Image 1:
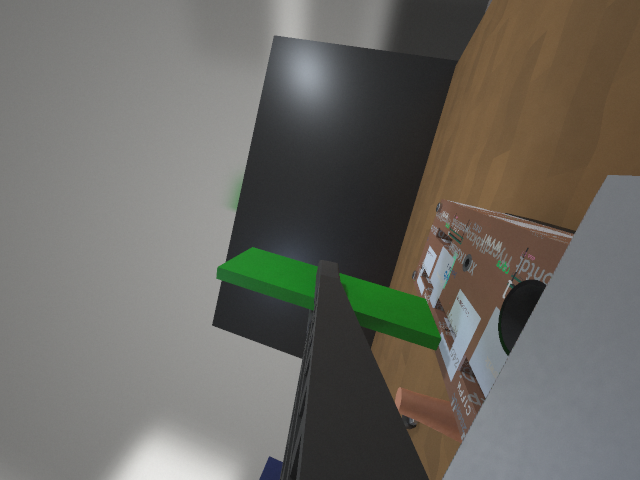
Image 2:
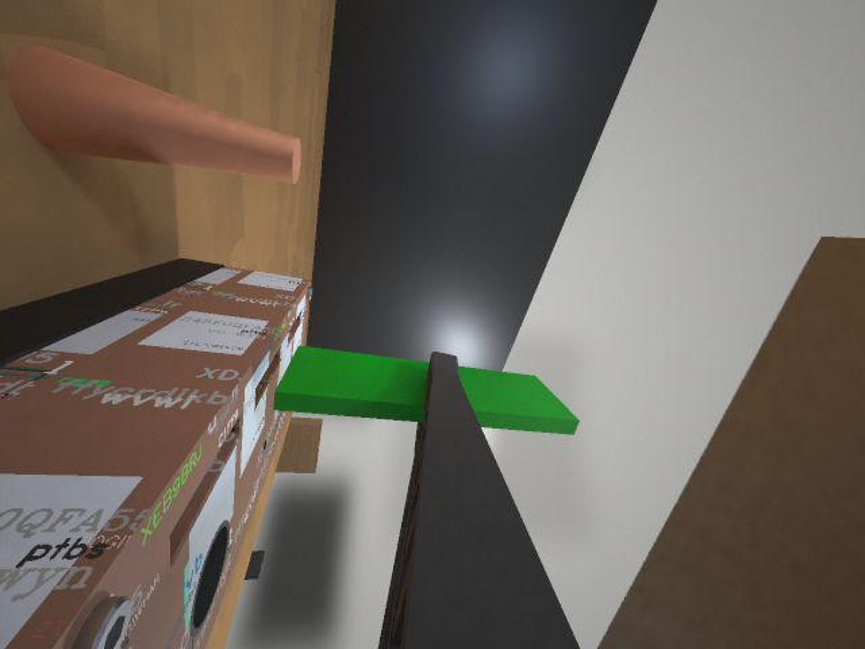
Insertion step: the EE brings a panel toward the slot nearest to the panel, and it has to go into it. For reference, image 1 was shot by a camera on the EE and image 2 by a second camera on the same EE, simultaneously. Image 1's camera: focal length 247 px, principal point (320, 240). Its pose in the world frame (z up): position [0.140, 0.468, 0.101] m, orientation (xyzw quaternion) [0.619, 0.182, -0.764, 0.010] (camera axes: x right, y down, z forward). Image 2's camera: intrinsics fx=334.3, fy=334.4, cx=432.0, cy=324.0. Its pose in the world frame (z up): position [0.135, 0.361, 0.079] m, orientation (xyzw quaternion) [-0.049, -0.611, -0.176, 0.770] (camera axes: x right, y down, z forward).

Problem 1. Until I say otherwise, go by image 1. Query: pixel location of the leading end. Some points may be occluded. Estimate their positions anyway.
(430, 321)
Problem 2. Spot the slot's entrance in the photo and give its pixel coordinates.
(442, 320)
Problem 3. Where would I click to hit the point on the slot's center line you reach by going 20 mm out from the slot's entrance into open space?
(397, 305)
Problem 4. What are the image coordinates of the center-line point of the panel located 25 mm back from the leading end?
(374, 303)
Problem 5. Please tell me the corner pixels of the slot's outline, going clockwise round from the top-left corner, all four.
(437, 297), (455, 336), (449, 349), (433, 307)
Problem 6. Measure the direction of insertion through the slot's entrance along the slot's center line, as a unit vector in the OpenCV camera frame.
[0.95, 0.27, -0.17]
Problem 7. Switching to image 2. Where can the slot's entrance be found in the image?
(270, 371)
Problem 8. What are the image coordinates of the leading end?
(287, 373)
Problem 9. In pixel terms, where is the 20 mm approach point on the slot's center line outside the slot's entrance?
(336, 377)
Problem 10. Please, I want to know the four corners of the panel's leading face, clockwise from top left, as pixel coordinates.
(298, 345), (296, 360), (273, 410), (274, 391)
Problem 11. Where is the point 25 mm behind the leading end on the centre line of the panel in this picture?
(368, 382)
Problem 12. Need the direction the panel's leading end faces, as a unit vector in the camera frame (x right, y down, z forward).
[-0.96, -0.15, -0.24]
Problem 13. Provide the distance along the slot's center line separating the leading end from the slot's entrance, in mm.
5.3
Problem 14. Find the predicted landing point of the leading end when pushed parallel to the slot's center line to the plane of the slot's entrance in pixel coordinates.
(268, 371)
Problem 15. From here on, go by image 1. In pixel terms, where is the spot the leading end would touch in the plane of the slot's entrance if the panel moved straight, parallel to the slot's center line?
(443, 325)
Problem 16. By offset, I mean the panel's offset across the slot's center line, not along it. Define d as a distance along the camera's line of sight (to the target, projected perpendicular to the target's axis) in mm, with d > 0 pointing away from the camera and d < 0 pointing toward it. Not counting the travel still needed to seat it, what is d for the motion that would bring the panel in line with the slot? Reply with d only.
1.6
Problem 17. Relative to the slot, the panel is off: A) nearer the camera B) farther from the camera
A
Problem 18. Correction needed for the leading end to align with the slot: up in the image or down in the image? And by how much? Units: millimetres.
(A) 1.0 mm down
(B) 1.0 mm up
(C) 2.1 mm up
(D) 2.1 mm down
C
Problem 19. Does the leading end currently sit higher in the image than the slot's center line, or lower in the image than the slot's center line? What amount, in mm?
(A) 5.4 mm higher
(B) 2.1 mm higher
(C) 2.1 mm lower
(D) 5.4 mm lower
C
